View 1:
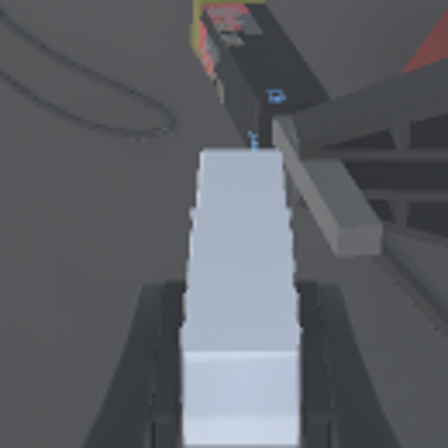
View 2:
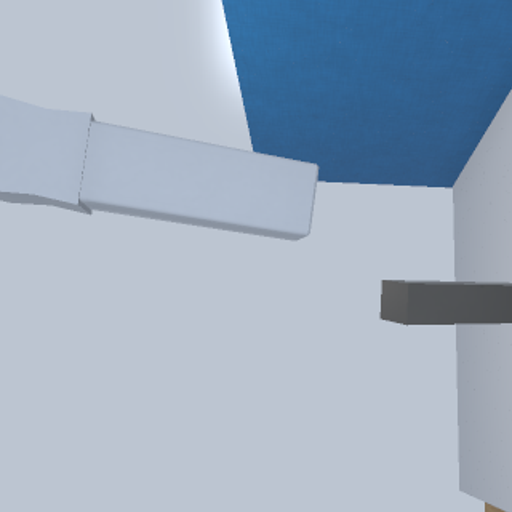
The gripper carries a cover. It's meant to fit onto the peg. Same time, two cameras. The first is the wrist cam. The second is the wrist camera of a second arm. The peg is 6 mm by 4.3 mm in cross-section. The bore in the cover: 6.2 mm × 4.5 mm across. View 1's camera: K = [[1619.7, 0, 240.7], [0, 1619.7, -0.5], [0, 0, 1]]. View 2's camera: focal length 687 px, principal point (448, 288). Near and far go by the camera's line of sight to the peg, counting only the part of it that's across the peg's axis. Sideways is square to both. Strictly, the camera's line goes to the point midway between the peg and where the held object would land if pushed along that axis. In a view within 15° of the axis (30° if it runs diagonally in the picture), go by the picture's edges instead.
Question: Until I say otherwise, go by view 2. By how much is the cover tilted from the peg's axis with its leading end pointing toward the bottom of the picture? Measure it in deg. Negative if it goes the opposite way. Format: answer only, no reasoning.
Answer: +6
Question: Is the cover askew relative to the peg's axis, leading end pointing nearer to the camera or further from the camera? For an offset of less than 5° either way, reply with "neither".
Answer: Nearer
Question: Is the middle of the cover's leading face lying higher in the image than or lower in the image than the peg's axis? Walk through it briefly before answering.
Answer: Leading end at (307, 204), peg at (393, 301)
Gap along the axis ≈ 3.3 mm
Pushed straight on, it lands at (332, 207)
Its miss has a component of 91.0 px toward the top of the picture
Scale that way ≈ 8.64 px/mm
Offset = 91.0 / 8.64 = 10.5 mm
Answer: Higher
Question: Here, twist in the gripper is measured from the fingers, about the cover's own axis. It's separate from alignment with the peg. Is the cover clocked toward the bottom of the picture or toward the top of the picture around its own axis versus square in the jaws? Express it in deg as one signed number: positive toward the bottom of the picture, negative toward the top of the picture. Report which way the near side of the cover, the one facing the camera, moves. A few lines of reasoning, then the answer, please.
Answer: Across its leading end, its midline runs from (303, 239) to (312, 170)
Square in the fingers, that would run from (303, 239) to (312, 170)
So it's rolled about 0°
Answer: 0
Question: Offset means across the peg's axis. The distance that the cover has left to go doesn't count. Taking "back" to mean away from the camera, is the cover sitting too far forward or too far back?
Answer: too far back
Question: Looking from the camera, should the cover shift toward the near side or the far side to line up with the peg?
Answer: Near side
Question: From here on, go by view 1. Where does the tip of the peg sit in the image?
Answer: (359, 241)
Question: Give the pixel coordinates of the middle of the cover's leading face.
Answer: (241, 182)
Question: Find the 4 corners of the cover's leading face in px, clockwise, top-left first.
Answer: (200, 149), (282, 149), (281, 214), (200, 214)
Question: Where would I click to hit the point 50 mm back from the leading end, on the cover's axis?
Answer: (241, 346)
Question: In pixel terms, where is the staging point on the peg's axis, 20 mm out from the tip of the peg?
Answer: (404, 315)
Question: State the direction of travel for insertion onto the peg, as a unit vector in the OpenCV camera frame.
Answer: [-0.20, -0.31, 0.93]
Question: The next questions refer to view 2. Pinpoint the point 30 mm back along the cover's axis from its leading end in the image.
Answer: (31, 156)
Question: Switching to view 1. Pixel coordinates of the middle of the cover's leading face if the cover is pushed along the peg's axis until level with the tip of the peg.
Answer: (235, 171)
